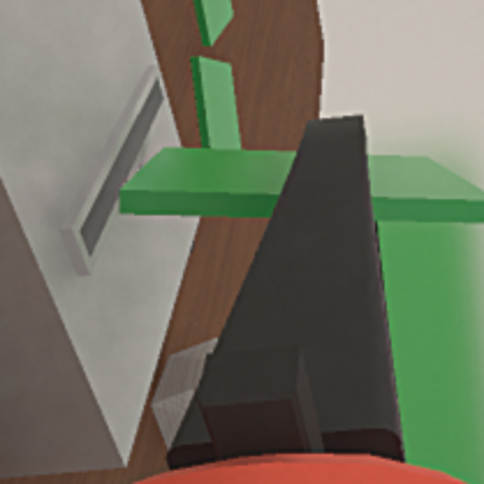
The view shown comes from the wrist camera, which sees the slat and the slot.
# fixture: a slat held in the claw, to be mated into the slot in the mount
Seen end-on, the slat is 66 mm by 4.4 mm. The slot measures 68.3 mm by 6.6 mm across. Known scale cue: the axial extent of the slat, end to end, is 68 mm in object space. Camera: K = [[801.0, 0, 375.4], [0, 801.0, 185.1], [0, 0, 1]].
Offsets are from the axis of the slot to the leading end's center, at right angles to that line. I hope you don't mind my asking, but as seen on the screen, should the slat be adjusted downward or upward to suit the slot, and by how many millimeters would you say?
Upward, 4.9 mm

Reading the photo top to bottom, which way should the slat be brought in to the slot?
Toward the top

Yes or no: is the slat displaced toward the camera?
Yes

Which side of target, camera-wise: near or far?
Near.

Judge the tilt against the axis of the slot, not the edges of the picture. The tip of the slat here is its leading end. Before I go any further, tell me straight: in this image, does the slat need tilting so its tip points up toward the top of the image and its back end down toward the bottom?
No

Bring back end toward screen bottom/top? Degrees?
Toward screen top, 8°

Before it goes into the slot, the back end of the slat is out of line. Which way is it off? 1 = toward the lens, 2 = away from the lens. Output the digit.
2
